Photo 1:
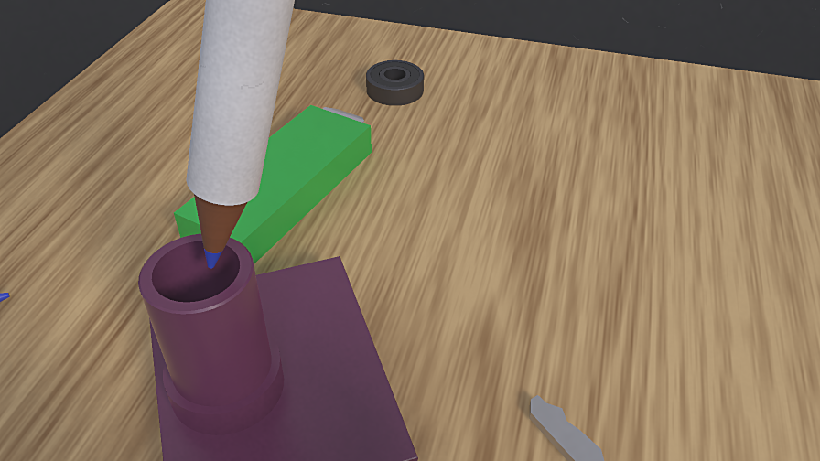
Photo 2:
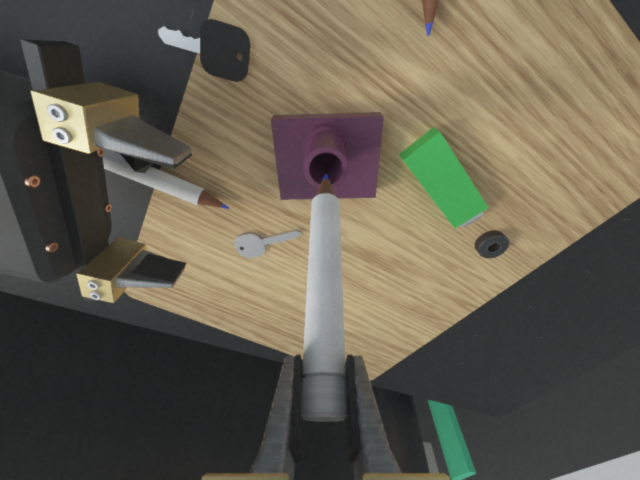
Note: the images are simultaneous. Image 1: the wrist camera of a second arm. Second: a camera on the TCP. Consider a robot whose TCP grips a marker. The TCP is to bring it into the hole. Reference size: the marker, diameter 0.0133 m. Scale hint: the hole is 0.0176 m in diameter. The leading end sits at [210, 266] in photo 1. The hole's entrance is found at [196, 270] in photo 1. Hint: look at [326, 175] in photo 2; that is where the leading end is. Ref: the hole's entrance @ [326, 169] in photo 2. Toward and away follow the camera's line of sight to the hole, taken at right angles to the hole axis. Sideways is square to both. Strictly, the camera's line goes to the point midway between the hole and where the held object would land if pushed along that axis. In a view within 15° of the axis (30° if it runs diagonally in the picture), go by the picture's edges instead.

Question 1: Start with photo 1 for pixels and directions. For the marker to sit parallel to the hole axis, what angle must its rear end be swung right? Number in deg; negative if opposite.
-15.7
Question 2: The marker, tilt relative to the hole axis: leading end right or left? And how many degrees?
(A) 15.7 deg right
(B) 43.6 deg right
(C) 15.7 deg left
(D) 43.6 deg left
C
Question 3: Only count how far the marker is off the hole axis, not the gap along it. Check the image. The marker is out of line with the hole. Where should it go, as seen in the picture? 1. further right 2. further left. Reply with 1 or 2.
2
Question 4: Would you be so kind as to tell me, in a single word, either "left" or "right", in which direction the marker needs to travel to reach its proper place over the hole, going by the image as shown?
left
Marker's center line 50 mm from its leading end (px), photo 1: [244, 43]
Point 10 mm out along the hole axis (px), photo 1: [186, 234]
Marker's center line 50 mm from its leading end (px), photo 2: [325, 252]
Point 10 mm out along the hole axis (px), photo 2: [326, 177]
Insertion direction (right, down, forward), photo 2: [0.01, -0.58, 0.81]
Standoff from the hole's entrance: 0 mm
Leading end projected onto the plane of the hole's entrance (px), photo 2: [325, 174]
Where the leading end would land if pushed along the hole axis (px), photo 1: [211, 267]
